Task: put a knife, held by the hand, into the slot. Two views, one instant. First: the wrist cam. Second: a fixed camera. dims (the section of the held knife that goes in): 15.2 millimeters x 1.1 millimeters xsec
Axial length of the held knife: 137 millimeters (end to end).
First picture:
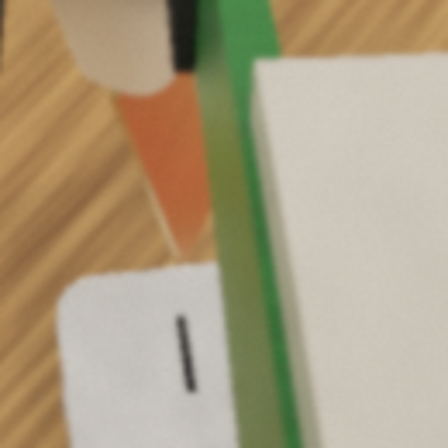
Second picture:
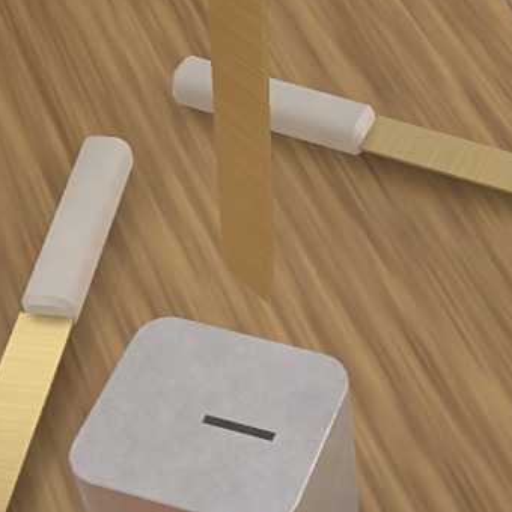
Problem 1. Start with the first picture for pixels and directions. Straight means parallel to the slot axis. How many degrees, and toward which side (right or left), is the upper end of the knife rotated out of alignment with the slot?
10° to the left
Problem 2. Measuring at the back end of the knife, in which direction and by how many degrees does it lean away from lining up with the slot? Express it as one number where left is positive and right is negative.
+10°
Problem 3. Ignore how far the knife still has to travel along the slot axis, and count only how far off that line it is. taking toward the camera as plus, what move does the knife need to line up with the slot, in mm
+7.8 mm
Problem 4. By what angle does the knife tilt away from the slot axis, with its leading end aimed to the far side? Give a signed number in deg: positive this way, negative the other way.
3
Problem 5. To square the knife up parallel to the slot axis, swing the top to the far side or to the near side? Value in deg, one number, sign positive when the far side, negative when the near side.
3
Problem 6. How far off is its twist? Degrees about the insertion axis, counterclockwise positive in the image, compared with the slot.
-32
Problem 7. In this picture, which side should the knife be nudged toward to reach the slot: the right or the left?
It should be nudged toward the right.
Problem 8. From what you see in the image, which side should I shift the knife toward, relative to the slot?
The right
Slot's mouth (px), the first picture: x=186, y=353
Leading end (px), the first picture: x=200, y=229
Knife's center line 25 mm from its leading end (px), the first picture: x=183, y=177
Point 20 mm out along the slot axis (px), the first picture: x=193, y=326
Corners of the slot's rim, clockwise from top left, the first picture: x=175, y=316, x=186, y=314, x=197, y=392, x=186, y=393
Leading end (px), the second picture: x=248, y=285
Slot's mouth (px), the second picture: x=238, y=427
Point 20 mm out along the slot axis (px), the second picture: x=228, y=372
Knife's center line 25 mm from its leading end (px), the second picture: x=243, y=176
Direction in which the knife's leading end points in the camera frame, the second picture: [-0.06, 0.76, 0.64]
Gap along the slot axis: 51.3 mm
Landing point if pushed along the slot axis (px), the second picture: x=273, y=438
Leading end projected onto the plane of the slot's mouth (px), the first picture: x=182, y=315
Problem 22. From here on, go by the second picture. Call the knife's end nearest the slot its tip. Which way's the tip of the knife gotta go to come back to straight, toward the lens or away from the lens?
Away
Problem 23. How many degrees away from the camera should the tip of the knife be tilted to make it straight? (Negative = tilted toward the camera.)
9°
